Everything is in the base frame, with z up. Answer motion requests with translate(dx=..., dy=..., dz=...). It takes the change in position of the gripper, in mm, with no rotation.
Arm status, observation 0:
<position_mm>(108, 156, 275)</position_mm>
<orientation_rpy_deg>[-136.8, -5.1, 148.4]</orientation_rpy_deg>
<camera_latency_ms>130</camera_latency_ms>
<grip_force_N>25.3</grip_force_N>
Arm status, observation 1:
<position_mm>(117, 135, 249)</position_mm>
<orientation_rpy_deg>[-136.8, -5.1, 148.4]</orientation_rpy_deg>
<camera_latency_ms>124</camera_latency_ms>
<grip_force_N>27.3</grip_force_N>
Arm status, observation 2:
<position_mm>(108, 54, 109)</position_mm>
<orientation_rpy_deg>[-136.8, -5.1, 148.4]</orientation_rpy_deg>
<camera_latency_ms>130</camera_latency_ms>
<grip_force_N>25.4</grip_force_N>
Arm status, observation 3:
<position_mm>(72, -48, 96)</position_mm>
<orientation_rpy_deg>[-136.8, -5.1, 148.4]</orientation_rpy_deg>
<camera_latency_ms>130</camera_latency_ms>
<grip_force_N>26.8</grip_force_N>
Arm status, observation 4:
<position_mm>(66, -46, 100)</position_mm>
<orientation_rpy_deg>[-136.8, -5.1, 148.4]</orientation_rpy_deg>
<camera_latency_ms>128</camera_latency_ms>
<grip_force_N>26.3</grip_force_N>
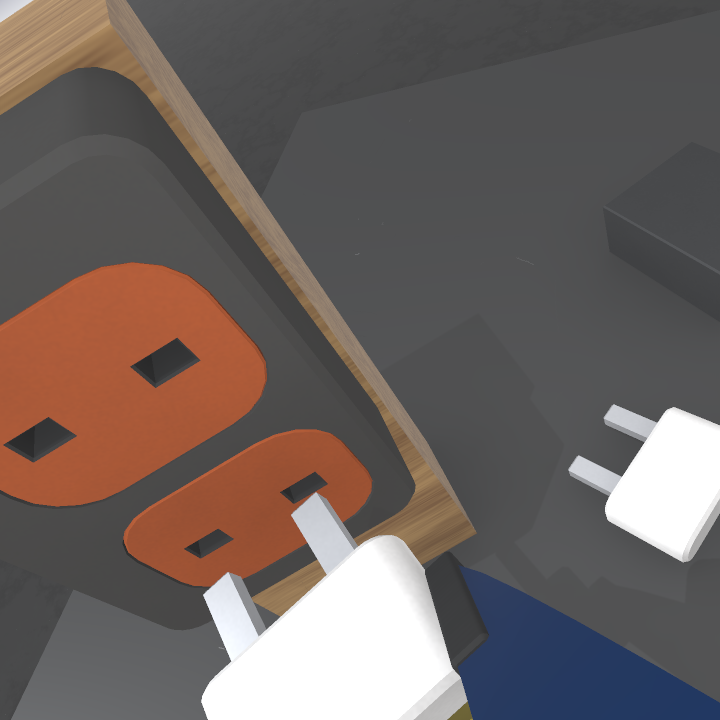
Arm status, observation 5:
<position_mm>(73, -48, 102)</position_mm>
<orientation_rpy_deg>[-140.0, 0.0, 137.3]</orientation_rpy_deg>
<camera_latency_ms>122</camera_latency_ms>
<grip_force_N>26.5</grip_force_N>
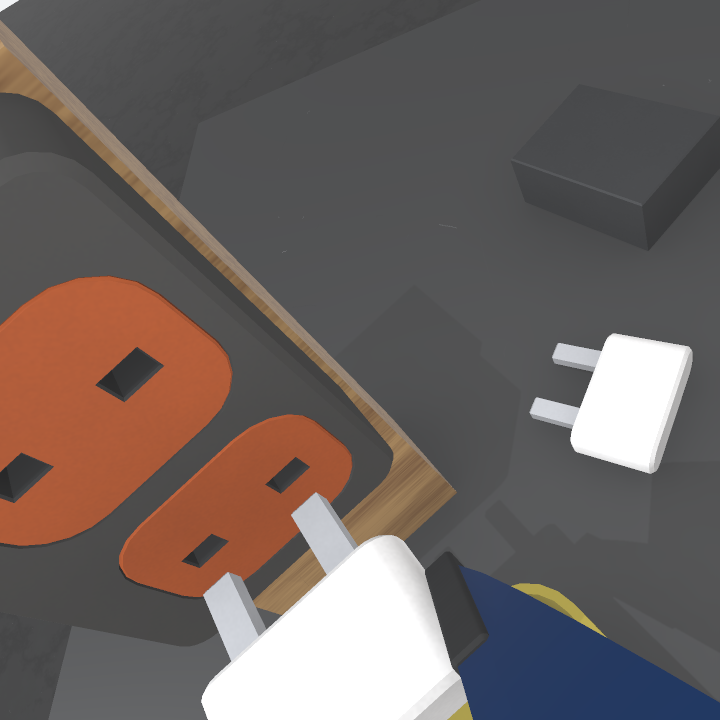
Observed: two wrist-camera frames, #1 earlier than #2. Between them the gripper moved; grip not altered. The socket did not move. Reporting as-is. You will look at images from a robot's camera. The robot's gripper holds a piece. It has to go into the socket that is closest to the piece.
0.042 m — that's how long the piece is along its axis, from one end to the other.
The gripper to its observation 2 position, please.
translate(dx=35, dy=102, dz=7)
